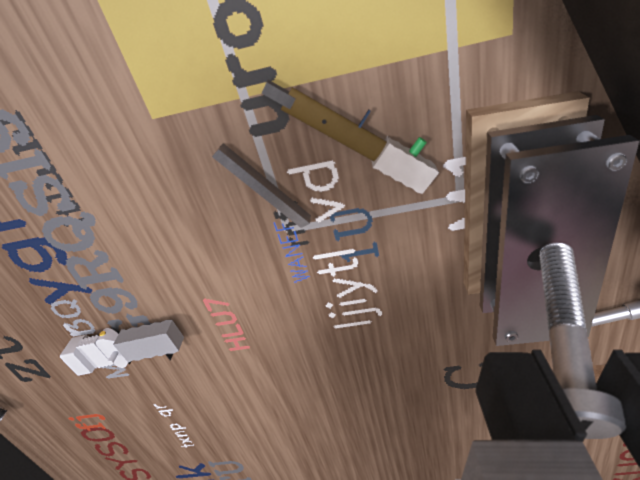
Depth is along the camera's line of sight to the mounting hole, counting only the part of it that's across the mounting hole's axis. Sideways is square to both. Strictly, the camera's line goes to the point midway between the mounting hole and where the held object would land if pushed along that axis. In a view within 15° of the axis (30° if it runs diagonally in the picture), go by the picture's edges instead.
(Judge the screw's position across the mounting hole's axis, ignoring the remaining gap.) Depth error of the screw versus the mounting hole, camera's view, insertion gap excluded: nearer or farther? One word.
nearer

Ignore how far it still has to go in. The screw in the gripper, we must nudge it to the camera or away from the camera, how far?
Away from the camera, 4.7 mm.

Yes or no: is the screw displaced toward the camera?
Yes

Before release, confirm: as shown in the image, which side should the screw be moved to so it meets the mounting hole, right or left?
Left

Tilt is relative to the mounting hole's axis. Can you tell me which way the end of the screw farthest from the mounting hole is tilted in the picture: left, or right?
Left

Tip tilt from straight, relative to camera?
6° toward the camera.
